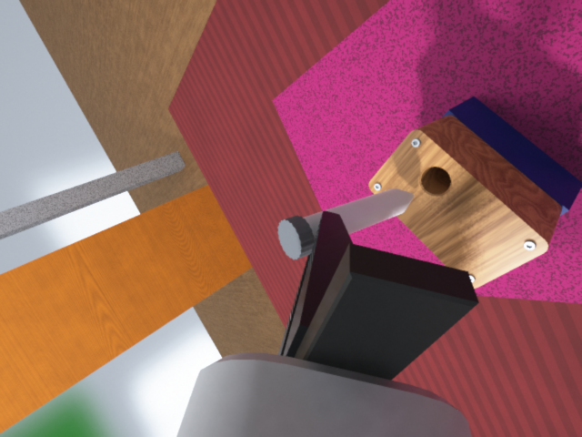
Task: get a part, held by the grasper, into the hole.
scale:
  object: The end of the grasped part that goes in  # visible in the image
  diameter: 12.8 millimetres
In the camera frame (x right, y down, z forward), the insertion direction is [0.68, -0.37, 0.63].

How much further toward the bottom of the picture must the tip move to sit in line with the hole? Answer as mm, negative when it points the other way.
-9
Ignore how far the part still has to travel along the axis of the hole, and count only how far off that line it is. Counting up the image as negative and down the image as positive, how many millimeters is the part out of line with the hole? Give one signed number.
+9 mm
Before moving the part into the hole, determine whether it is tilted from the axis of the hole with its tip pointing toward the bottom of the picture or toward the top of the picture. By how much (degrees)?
1° down
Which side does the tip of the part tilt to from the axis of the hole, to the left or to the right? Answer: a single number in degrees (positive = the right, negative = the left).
+13
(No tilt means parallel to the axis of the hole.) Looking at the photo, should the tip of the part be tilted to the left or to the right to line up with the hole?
To the left.
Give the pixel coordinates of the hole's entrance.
(434, 181)
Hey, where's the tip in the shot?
(411, 195)
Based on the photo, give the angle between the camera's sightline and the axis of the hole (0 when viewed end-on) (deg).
27
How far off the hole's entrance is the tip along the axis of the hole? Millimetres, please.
5 mm
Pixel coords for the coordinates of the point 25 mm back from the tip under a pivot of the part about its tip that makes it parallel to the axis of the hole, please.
(386, 214)
